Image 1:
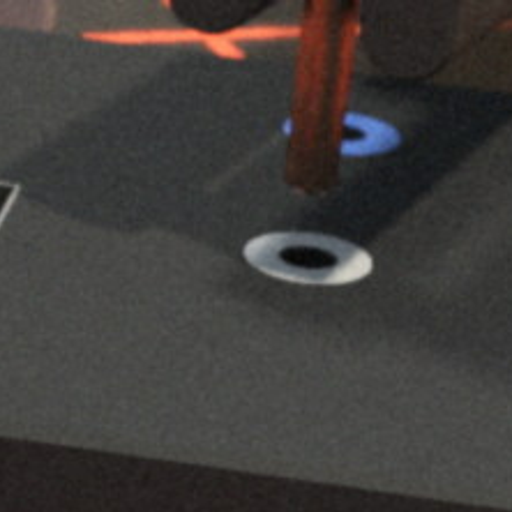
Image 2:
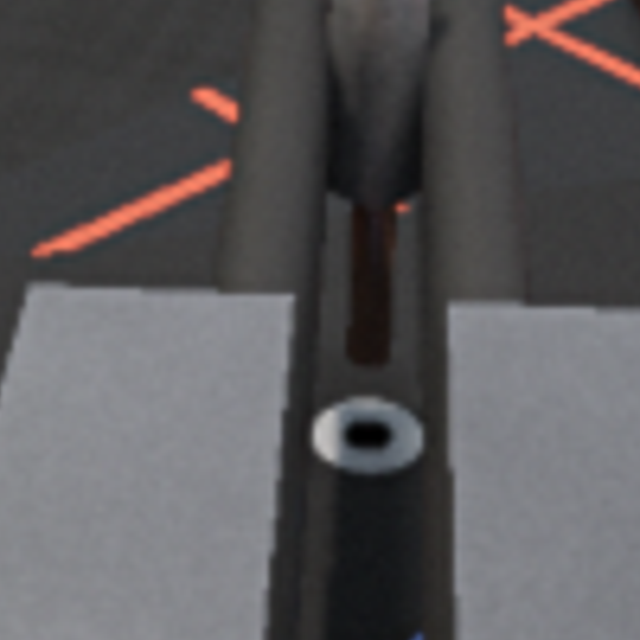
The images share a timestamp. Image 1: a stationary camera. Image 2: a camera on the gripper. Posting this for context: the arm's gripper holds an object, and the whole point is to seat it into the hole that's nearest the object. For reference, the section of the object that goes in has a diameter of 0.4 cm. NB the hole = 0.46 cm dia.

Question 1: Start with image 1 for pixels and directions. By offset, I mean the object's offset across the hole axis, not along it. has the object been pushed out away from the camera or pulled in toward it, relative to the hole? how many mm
pulled in toward the camera, 1.8 mm
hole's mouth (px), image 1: [308, 258]
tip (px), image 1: [309, 188]
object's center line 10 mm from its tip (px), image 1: [324, 59]
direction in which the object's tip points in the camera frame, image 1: [-0.09, 0.87, 0.48]
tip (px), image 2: [368, 361]
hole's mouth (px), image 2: [368, 435]
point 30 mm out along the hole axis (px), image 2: [377, 132]
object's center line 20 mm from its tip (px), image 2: [374, 160]
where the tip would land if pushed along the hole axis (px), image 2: [366, 421]
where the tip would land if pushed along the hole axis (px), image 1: [300, 266]
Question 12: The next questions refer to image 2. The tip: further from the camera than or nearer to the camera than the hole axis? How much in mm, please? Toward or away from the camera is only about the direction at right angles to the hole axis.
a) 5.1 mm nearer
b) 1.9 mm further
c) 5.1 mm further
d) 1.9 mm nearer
b
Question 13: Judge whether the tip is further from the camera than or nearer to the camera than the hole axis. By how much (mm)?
1.9 mm further
